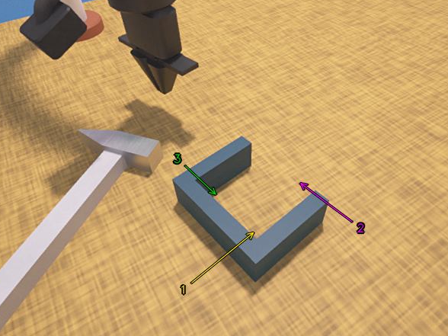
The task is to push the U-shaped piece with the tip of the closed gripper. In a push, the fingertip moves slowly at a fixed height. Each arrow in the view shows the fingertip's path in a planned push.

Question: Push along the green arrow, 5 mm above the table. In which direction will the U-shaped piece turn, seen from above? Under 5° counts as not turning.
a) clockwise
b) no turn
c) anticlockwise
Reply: b
